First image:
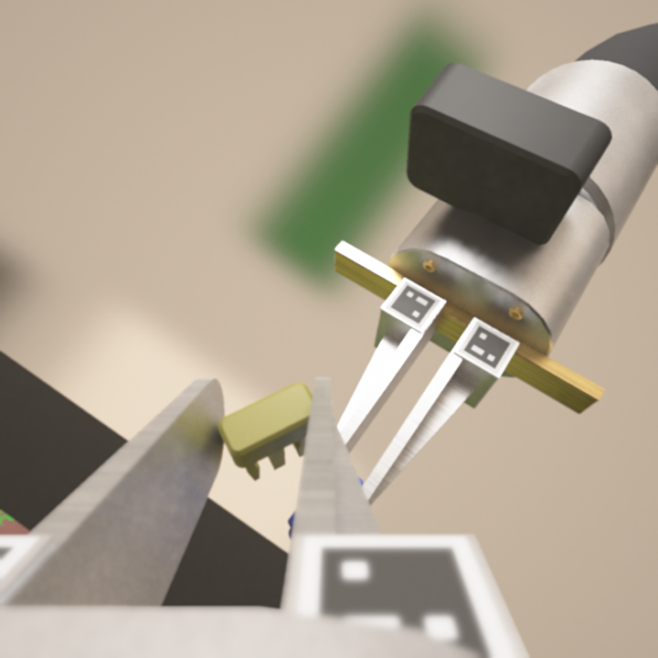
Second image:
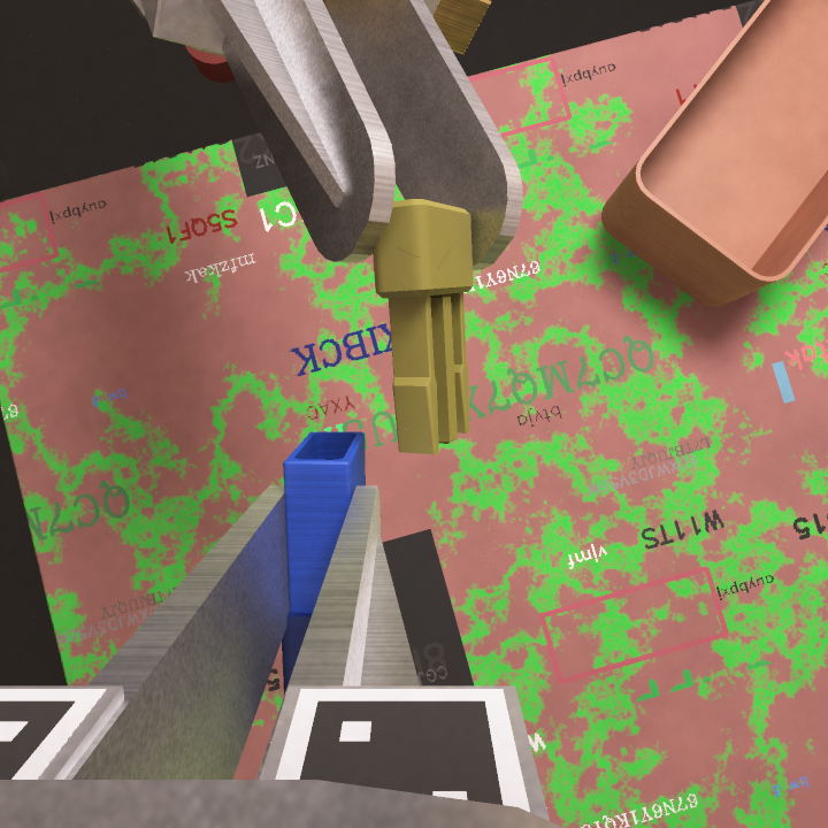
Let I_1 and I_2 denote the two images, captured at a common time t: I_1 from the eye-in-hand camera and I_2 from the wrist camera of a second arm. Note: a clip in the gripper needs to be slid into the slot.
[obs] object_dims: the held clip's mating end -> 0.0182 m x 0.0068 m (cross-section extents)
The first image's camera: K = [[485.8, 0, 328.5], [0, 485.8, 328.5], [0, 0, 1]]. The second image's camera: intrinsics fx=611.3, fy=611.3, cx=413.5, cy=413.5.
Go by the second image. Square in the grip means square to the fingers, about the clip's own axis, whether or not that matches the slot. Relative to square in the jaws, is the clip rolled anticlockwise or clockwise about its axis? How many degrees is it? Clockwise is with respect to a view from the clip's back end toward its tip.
29 deg anticlockwise

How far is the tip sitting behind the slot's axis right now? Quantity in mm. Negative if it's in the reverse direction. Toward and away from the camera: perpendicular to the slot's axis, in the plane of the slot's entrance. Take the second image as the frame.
-2.0

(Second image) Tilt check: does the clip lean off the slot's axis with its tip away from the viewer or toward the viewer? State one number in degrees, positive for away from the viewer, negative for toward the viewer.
0

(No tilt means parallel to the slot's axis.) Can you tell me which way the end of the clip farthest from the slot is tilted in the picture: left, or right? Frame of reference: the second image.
Left

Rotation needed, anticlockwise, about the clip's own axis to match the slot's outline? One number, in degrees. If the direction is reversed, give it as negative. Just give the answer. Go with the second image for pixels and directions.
24
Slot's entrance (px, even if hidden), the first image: (326, 501)
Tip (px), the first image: (275, 457)
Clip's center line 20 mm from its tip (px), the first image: (272, 439)
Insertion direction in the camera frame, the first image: [-0.01, 0.49, 0.87]
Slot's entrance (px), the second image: (327, 445)
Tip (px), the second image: (436, 441)
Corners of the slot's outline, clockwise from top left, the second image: (315, 432), (357, 433), (342, 459), (292, 459)
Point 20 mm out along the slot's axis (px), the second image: (324, 333)
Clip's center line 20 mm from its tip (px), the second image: (429, 327)
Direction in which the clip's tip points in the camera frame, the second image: [0.06, 0.98, 0.20]
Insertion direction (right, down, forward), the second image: [0.00, 0.98, 0.19]
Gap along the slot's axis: 1.0 mm
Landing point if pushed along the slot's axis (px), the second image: (436, 446)
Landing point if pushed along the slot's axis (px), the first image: (275, 458)

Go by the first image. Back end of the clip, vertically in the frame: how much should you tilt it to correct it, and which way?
2°, up

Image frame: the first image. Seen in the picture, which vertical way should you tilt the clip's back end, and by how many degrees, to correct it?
Up, 2°
